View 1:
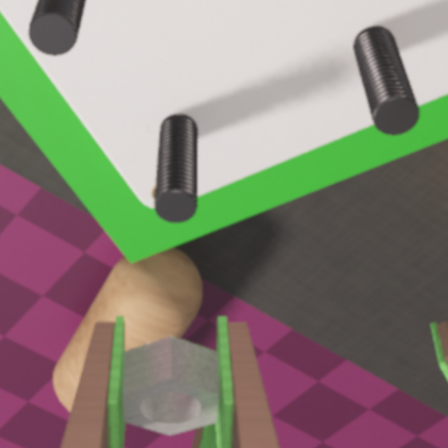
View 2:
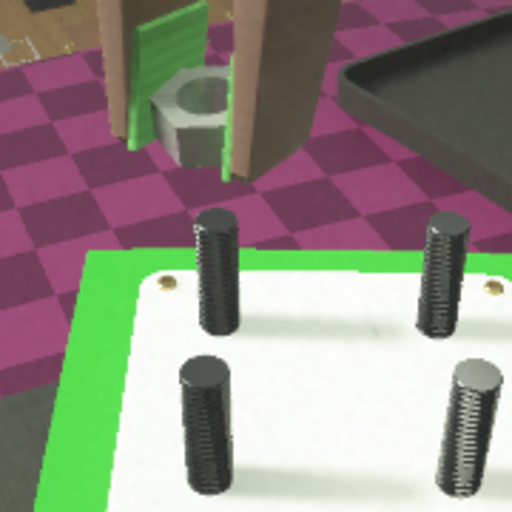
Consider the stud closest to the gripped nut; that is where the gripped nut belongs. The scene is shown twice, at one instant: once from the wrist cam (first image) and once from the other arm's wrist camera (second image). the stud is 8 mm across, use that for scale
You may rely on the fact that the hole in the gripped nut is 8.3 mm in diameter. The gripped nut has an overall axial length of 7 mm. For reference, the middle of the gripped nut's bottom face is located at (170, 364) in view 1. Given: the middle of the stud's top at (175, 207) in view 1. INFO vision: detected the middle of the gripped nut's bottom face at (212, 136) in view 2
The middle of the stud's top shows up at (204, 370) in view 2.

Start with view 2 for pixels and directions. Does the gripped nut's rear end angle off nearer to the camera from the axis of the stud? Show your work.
If it were straight, the gripped nut would be seen about 59° from end-on
It's seen about 52° from end-on
Its rear end leans 59 - 52 = 7° nearer to the camera, so its leading end points further from the camera
=> Yes
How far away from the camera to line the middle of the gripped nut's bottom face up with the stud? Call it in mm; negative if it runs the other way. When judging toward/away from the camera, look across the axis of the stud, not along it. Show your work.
View 2: leading end at (212, 136), stud at (204, 370)
View 1: leading end at (170, 364), stud at (175, 207)
Let g be the gap along the axis, d the offset away from view 2's camera, and s the offset to the right in view 2
s ≈ 2.5 mm
In view 2 it looks 30.5 mm out along the axis: 0.73 g + 0.68 d - 0.01 s = 30.5
In view 1 it looks 22.0 mm out along the axis: 0.64 g - 0.63 d - 0.44 s = 22.0
Solving: g = 39.0 mm, d = 3.0 mm
=> -3.0
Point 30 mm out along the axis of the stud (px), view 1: (170, 335)
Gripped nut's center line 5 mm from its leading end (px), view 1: (170, 396)
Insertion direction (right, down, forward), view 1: [0.02, -0.58, 0.81]
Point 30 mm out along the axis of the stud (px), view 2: (196, 205)
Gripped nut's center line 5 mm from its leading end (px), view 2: (208, 106)
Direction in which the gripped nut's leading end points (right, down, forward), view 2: [0.09, 0.58, 0.81]
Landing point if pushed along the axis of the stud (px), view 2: (220, 356)
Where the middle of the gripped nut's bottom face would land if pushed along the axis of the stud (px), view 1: (177, 190)
